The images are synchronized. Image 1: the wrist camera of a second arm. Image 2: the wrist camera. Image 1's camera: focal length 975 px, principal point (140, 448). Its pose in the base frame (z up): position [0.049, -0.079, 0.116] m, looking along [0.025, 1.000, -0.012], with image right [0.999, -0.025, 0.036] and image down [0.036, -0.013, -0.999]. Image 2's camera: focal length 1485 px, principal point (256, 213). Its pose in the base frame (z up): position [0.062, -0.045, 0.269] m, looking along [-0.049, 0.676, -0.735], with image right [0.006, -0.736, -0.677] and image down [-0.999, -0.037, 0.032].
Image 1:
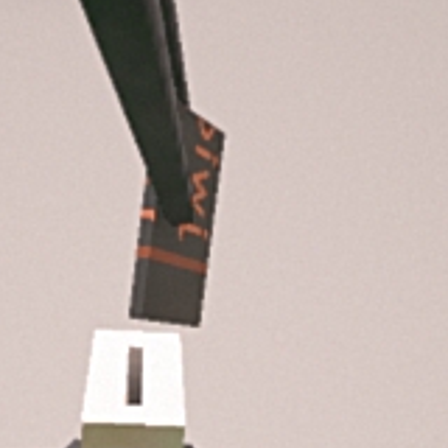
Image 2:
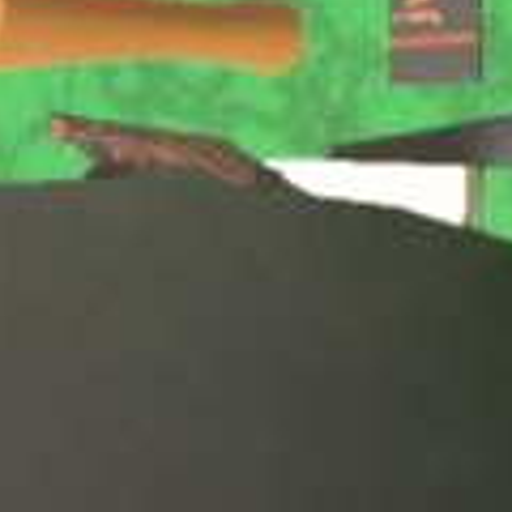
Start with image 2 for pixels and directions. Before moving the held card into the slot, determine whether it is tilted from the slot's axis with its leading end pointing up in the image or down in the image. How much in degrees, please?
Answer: Down, 5°
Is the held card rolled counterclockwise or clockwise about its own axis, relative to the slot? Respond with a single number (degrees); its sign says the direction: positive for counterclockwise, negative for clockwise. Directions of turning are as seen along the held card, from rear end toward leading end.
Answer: -26
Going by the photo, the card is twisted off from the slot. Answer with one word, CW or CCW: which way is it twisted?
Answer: CW
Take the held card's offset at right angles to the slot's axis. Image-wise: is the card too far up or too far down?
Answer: Too far up
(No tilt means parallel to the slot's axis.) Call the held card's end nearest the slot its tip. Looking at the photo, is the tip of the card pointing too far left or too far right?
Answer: It's pointing too far right.
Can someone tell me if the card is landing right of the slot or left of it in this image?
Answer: It's landing left of it.
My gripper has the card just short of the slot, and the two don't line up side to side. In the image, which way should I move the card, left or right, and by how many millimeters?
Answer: Right, 1.2 mm
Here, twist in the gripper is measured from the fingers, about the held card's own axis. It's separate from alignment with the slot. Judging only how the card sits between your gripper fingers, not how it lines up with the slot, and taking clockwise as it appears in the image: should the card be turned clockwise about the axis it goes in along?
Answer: No
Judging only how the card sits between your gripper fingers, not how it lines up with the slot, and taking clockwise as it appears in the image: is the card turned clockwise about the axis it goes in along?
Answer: Yes
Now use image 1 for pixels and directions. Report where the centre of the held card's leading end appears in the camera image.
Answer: (166, 323)
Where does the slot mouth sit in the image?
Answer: (135, 372)
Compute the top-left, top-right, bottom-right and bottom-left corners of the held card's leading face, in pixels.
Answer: (128, 318), (141, 320), (200, 328), (188, 326)
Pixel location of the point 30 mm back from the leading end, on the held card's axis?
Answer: (191, 127)
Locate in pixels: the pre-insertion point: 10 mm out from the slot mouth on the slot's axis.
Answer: (138, 313)
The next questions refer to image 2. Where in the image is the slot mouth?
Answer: (316, 222)
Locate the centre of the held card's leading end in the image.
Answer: (291, 188)
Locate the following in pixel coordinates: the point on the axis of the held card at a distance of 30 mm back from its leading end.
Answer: (129, 170)
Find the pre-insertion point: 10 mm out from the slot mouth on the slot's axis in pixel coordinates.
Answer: (296, 226)
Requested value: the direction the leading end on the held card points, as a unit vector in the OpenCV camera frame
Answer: [0.58, 0.05, 0.81]
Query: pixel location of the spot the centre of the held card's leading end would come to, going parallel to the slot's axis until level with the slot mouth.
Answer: (307, 186)
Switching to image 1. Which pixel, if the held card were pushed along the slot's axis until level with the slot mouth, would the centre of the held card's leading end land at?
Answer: (163, 370)
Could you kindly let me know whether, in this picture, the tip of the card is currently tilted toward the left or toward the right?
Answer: The tip is tilted toward the left.
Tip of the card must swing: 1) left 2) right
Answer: 2
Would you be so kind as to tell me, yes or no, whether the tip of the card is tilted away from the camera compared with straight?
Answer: No
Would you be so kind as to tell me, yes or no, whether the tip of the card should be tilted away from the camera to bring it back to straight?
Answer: Yes
